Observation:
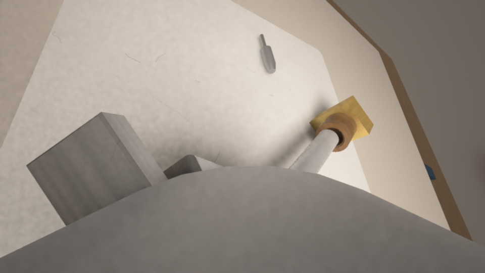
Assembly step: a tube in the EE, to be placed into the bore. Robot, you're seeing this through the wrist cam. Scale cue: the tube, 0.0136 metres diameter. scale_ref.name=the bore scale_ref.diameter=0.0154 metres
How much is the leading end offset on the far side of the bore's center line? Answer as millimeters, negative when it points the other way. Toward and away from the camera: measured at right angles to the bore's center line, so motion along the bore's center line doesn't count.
-5
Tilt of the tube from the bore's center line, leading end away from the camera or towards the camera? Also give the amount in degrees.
0°
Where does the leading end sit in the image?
(328, 138)
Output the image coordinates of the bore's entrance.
(331, 137)
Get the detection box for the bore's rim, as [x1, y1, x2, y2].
[321, 128, 342, 146]
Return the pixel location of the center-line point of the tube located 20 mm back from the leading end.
(317, 152)
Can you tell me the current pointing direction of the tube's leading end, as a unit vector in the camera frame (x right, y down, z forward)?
[0.63, -0.42, 0.66]
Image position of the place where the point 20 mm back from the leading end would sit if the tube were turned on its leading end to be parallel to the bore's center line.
(317, 152)
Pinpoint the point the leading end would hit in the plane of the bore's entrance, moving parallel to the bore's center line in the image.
(333, 131)
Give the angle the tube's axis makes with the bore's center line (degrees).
0°
